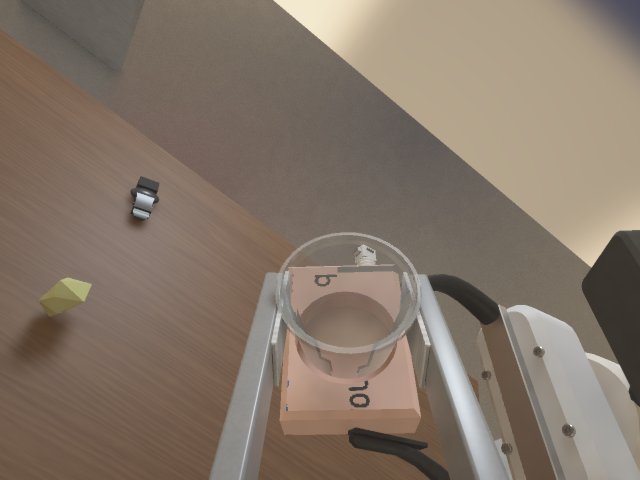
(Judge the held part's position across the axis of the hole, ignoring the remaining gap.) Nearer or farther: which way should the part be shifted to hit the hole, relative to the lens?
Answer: Farther
